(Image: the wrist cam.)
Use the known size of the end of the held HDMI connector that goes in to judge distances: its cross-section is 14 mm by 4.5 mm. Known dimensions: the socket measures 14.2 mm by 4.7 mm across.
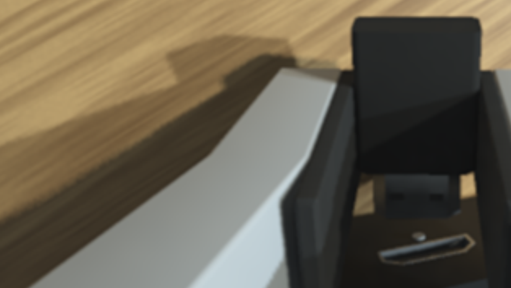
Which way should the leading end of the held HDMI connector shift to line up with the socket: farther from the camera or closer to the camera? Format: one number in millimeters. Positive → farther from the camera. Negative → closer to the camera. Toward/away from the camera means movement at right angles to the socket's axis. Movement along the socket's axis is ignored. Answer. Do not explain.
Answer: -3.8
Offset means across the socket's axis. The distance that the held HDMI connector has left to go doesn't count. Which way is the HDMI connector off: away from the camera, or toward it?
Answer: away
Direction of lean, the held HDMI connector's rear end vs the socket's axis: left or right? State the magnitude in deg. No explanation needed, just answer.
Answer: Right, 3°
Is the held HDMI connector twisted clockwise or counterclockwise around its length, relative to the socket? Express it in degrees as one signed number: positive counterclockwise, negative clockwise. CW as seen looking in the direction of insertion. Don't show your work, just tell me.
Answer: -19
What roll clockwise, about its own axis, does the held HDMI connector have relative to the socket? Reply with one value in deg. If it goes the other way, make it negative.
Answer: 19
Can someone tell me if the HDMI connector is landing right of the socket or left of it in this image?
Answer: It's landing left of it.
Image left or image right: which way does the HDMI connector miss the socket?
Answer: Image left
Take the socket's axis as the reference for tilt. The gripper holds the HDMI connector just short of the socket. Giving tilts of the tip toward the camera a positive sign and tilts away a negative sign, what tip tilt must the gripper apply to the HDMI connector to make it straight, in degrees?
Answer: +15°
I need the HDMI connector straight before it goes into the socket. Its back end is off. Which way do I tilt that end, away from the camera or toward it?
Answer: Away from the camera.
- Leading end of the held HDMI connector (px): [416, 211]
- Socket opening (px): [428, 250]
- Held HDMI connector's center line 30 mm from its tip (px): [416, 34]
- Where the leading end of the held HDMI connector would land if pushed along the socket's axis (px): [419, 240]
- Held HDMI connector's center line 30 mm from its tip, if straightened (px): [403, 25]
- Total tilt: 15°
